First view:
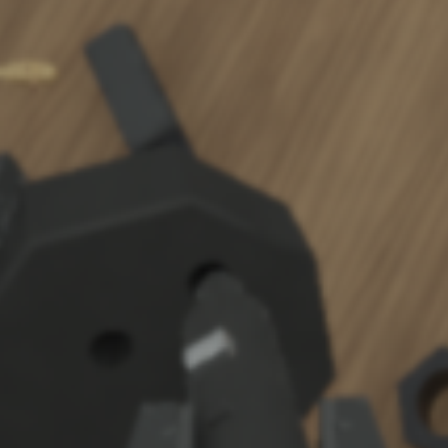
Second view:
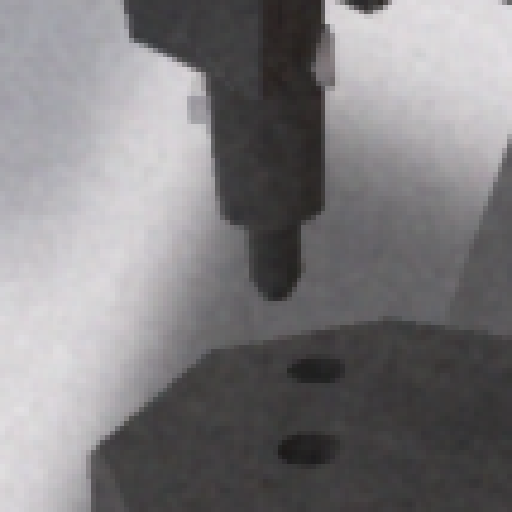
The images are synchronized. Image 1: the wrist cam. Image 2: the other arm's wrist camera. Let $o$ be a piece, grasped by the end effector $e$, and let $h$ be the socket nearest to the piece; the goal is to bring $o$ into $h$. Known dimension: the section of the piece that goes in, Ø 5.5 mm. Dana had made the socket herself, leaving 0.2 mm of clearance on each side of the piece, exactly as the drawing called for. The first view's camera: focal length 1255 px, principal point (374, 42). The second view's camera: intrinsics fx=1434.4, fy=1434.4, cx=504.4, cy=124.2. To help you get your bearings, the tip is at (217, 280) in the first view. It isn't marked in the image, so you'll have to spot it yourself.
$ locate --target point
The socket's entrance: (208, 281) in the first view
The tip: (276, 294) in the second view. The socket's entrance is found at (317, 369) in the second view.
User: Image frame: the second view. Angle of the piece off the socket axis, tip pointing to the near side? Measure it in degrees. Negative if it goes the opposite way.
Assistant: -5
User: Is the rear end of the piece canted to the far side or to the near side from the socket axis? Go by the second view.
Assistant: near side
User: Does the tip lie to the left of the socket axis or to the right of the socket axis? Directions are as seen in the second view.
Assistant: left
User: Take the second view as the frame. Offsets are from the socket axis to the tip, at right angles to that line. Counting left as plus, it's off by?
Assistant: 3.9 mm
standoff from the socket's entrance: 7.3 mm
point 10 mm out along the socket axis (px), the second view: (316, 278)
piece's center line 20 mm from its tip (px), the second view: (266, 110)
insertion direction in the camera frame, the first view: [-0.31, -0.36, 0.88]
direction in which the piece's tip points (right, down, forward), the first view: [-0.22, -0.40, 0.89]
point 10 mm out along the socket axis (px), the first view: (224, 323)
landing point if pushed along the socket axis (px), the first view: (206, 251)
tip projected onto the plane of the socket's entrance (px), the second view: (278, 360)
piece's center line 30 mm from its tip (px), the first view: (249, 442)
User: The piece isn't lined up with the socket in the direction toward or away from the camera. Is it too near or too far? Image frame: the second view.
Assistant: Too far
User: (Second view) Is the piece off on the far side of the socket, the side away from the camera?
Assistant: Yes
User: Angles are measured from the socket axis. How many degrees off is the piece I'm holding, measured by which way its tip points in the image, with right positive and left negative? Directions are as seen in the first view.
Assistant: 6°
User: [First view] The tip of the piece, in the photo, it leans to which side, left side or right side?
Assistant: right
